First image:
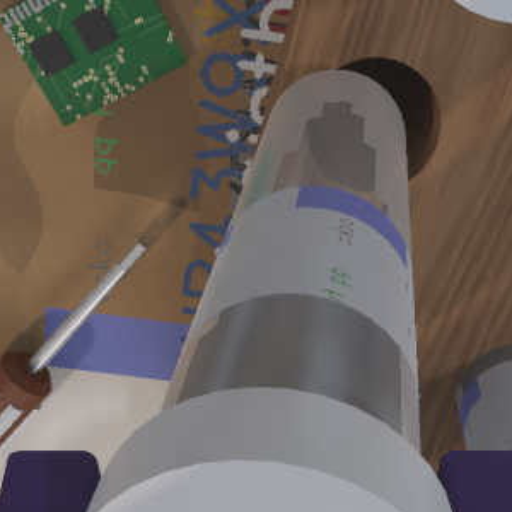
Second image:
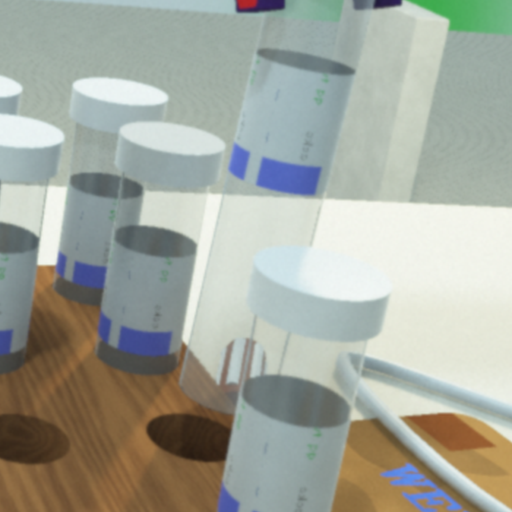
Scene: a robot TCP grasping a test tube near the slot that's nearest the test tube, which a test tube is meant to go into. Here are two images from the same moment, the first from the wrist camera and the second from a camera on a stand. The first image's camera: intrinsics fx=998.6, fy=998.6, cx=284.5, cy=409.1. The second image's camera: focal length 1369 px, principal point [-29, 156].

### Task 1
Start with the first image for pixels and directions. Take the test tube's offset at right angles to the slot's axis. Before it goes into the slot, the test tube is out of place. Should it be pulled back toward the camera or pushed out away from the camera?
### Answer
Pushed out
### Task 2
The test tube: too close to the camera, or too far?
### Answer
Too close
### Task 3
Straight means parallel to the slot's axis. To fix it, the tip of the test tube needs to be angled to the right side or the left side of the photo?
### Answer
It needs to be angled to the left side.
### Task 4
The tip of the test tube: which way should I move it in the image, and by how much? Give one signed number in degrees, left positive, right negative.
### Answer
3°
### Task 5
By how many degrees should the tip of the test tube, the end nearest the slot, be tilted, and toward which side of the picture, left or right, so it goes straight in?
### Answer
3° to the left
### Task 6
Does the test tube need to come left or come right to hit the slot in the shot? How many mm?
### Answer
Right, 8.2 mm
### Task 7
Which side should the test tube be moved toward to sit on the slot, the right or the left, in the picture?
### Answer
right
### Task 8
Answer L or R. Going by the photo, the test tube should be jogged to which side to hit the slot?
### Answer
R
